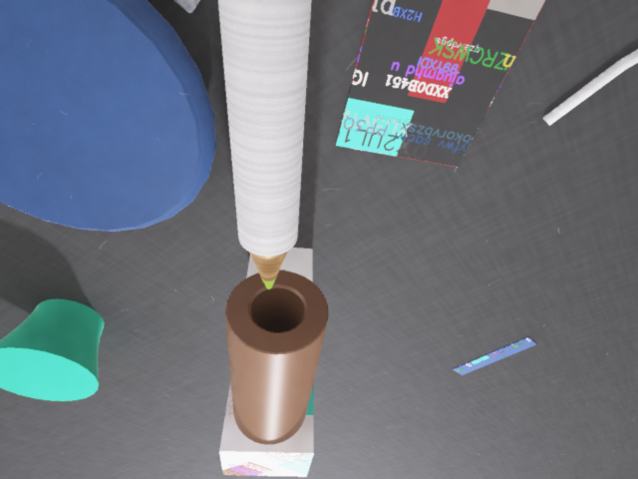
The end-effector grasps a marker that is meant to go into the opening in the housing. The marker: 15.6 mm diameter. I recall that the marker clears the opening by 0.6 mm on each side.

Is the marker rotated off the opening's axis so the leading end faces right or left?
right
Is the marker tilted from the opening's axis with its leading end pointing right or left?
right
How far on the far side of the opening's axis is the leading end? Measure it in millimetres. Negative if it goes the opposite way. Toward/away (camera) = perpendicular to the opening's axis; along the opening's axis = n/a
+3
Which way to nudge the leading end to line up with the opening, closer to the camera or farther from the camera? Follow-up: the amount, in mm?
closer, 3 mm
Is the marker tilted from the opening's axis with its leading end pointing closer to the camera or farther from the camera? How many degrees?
0°
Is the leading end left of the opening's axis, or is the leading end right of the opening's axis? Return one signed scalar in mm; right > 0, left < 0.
-3
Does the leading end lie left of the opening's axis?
yes
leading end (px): [269, 287]
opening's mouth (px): [278, 307]
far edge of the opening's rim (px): [279, 286]
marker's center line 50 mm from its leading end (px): [267, 140]
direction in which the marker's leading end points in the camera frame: [-0.08, 0.72, 0.69]
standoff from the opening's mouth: 5 mm
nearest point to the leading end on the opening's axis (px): [278, 296]
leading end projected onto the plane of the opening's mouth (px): [268, 298]
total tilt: 2°
